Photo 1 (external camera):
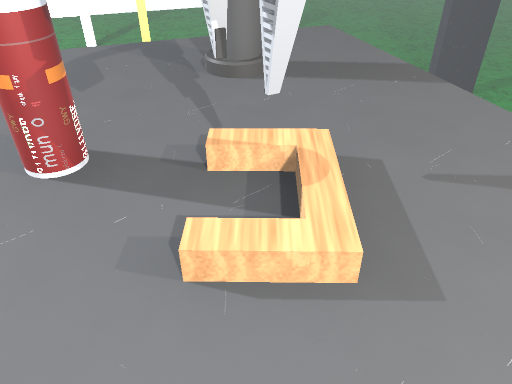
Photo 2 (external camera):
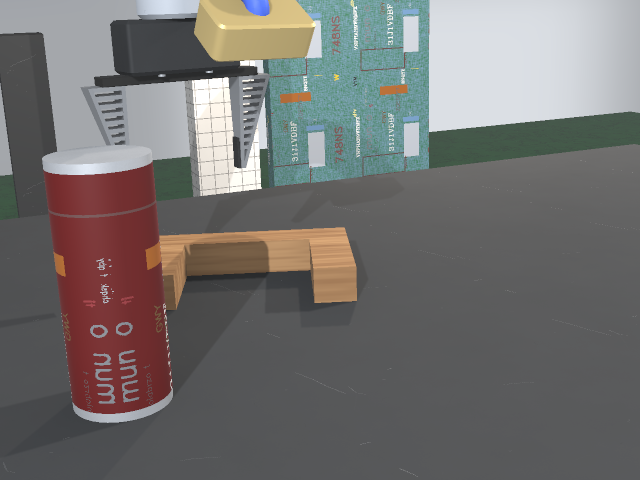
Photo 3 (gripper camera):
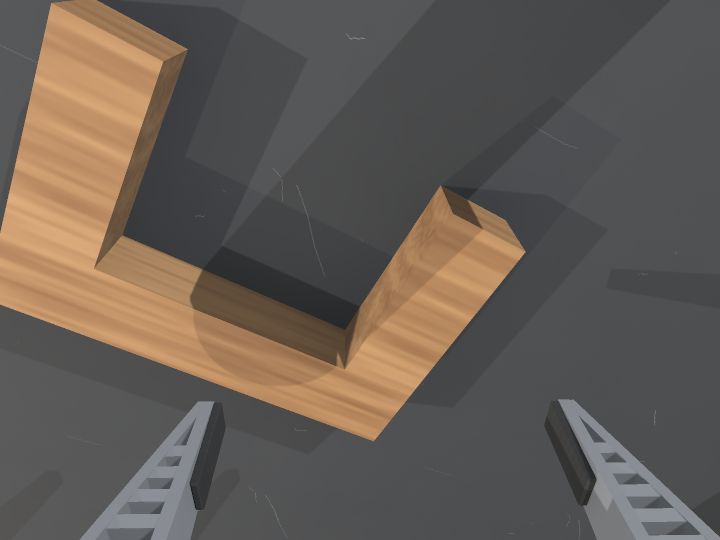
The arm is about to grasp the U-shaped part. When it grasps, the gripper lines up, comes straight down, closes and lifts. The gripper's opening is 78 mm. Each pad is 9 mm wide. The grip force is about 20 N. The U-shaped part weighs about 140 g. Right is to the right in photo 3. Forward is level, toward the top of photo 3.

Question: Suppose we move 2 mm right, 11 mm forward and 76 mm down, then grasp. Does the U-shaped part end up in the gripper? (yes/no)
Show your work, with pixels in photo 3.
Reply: Open fingertips: [270, 231] and [487, 232]
Their height above the table: 12 mm
Way in: a finger hits the U-shaped part at [495, 258].
Answer: no
